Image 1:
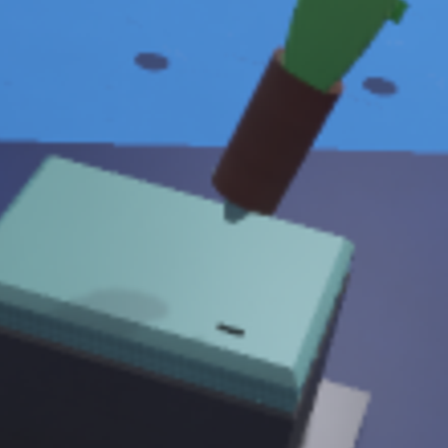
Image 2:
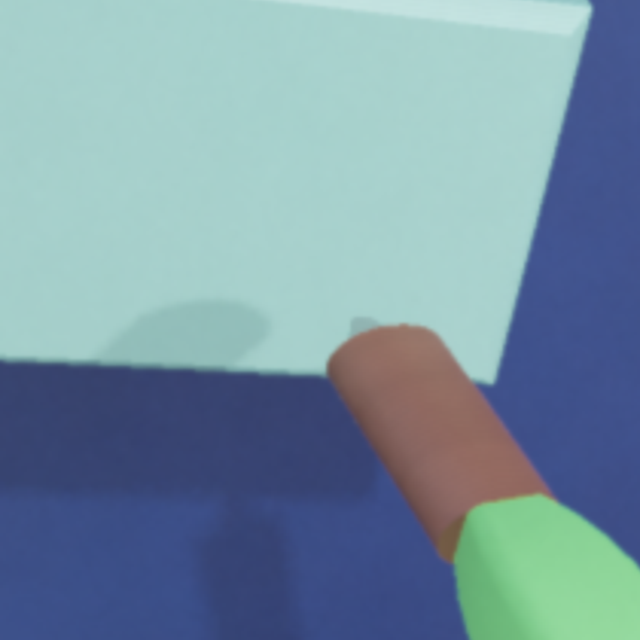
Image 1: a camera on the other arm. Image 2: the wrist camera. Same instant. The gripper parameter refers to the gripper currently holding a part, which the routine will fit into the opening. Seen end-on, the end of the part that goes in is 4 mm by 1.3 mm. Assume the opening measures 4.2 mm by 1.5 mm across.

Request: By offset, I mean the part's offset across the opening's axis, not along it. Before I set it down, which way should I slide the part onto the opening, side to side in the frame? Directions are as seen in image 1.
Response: Right
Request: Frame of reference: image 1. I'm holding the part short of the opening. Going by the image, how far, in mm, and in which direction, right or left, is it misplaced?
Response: 3 mm, left
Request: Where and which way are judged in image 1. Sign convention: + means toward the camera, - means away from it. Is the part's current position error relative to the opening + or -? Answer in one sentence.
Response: The error is -.
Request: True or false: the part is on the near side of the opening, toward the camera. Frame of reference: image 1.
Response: False
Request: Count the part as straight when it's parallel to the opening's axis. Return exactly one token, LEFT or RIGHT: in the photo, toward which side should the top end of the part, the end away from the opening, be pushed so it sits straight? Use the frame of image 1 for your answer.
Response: LEFT
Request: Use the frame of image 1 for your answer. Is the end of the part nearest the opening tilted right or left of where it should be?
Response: left
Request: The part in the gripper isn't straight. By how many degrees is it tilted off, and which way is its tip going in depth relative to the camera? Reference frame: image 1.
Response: 3.7°, tip away from the camera
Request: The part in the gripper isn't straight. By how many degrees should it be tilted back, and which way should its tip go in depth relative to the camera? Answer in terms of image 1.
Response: 3.7°, tip toward the camera
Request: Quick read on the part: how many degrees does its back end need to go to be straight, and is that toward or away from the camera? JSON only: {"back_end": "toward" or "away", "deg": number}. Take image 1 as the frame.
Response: {"back_end": "away", "deg": 3.7}
